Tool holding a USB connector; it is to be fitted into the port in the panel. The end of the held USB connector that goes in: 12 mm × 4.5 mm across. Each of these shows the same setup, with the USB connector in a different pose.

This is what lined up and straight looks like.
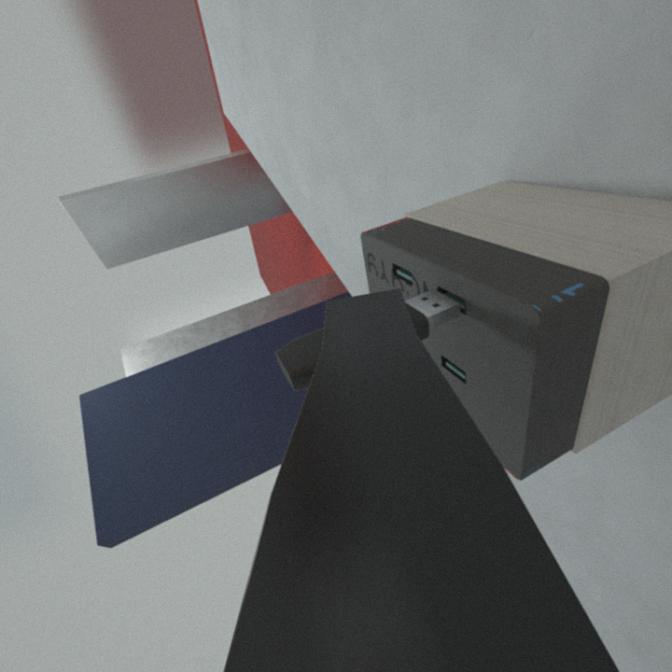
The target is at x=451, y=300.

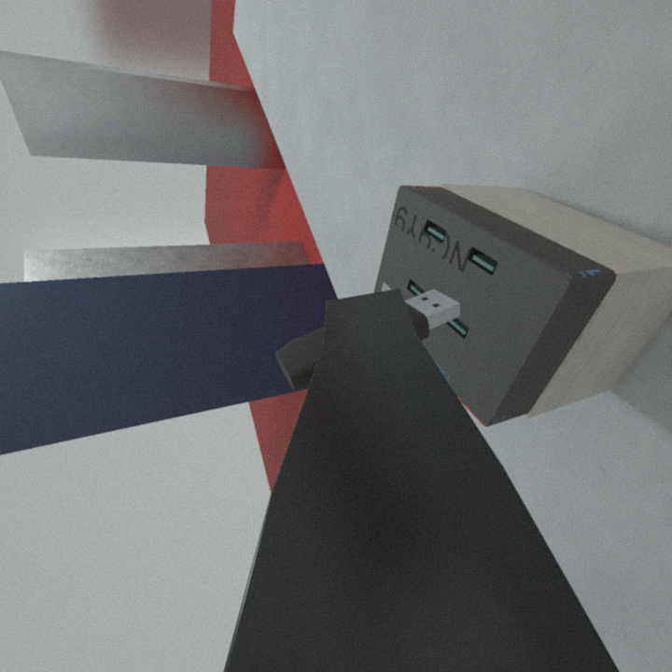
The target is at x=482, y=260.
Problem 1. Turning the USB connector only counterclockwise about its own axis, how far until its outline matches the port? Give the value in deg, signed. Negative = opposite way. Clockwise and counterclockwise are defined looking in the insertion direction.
-11
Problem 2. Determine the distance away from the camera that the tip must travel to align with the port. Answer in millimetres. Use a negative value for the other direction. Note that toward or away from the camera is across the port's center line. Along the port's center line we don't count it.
8.1
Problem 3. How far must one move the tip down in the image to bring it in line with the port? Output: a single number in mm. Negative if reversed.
-11.7
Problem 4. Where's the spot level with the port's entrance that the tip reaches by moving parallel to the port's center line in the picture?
x=503, y=294
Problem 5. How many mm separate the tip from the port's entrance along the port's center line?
23.8 mm

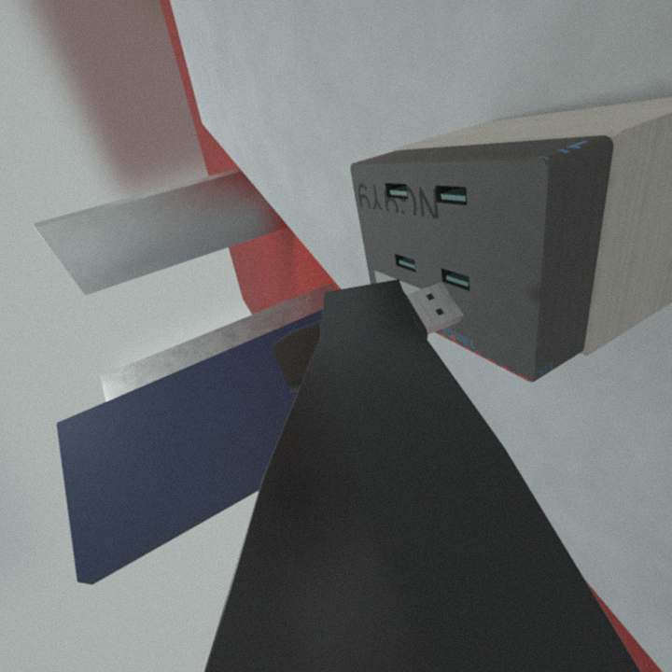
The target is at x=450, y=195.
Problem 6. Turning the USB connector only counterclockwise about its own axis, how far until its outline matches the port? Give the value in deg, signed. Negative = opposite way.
34
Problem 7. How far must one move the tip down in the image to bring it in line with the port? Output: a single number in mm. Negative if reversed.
-28.0
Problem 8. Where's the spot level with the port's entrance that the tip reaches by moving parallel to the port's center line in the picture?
x=482, y=286
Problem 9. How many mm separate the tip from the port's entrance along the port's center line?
12.2 mm

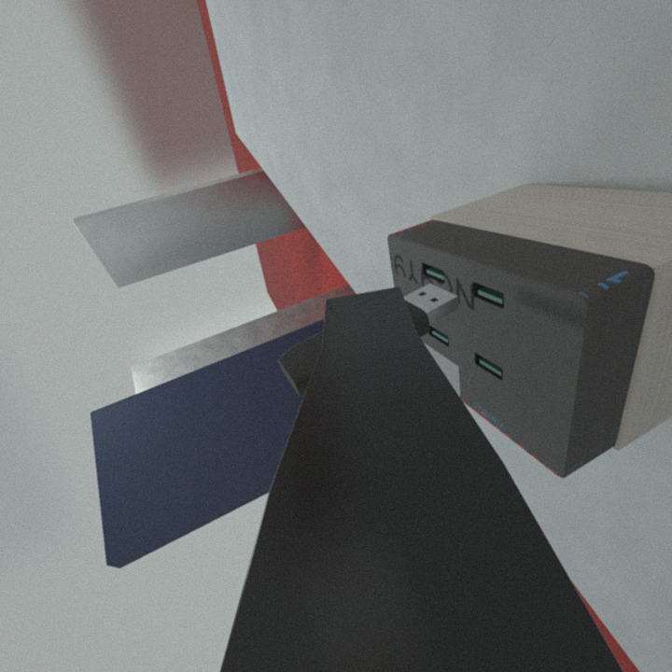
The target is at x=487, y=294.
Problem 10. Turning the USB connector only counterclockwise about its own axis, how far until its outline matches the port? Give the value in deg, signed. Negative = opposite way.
3
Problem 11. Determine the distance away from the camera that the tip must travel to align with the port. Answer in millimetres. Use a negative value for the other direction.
-2.4
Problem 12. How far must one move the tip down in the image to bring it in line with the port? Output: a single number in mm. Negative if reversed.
4.8
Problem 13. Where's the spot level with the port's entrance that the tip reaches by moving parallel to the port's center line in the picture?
x=476, y=282
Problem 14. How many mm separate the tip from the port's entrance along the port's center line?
11.8 mm

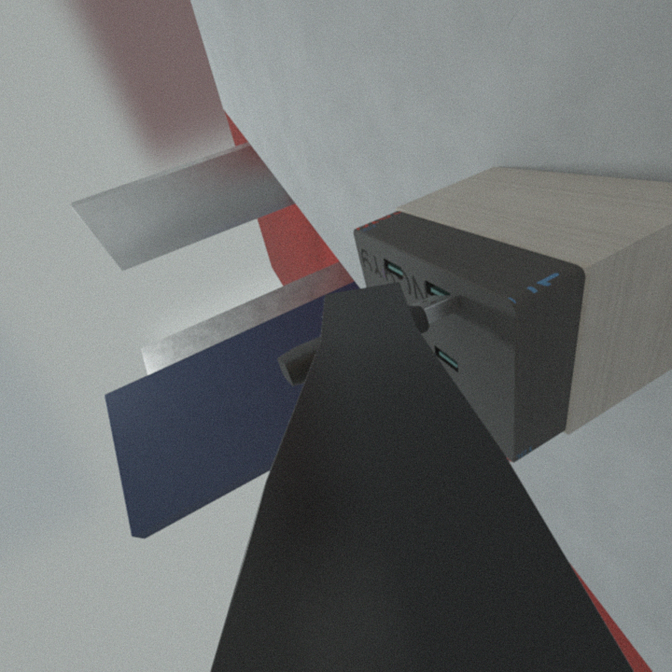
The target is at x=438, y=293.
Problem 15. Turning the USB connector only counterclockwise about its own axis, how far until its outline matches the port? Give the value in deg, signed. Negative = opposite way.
-22
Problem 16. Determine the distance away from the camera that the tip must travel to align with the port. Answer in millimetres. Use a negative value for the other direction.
4.1
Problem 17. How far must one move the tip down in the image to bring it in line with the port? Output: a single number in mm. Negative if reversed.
-3.6
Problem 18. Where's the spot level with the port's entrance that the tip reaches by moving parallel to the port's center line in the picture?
x=449, y=300
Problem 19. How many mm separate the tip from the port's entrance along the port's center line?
1.1 mm

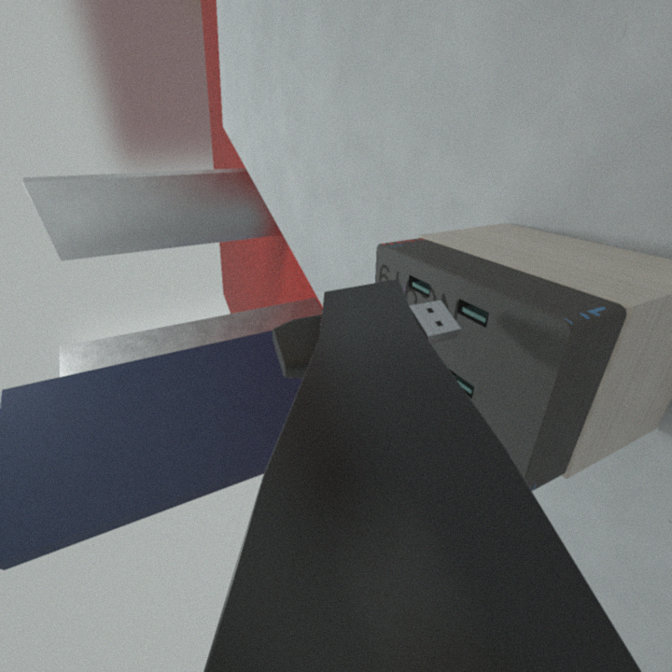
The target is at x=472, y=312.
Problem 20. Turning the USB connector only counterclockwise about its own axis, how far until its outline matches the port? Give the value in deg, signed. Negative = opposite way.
23
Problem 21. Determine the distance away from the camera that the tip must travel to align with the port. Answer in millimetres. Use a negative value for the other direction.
-0.1
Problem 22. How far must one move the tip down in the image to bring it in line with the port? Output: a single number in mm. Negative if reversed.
0.0
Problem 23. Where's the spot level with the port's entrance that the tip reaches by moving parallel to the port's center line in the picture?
x=471, y=312
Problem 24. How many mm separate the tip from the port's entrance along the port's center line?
9.2 mm

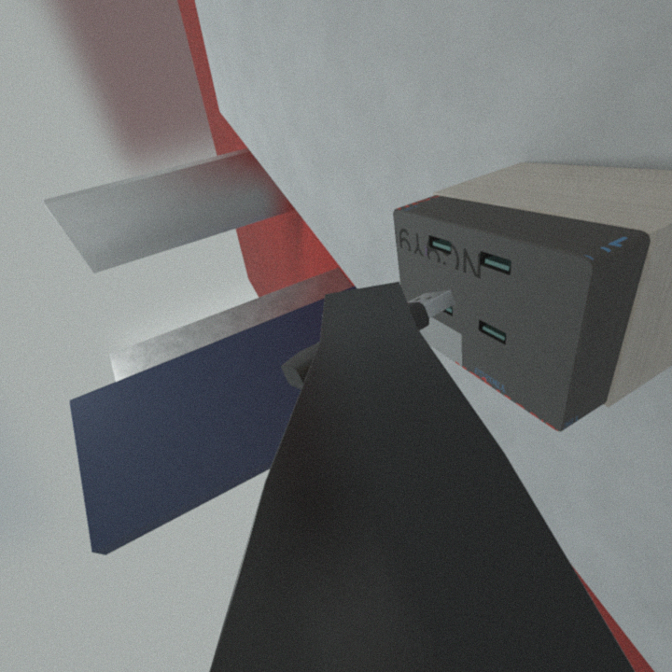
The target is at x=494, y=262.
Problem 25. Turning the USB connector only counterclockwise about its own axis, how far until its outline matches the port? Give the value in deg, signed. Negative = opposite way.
-23
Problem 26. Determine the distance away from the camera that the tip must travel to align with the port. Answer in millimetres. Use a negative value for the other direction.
-1.7
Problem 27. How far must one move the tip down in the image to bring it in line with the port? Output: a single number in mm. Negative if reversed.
-3.1
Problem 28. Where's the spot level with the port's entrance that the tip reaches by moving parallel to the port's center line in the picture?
x=495, y=273
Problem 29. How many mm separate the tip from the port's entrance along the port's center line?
22.3 mm

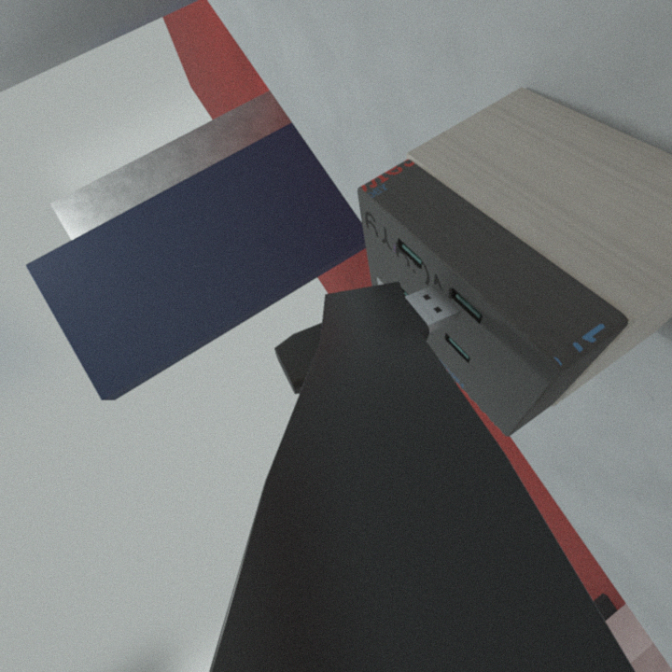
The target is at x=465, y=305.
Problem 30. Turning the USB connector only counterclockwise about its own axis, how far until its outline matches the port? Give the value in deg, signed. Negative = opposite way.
0
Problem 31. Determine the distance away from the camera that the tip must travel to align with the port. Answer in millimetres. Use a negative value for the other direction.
-1.9
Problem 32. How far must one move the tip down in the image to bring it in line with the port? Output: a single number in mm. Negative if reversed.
4.0
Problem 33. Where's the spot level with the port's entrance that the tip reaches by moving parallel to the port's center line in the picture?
x=455, y=296
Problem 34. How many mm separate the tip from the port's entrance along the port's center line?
3.2 mm
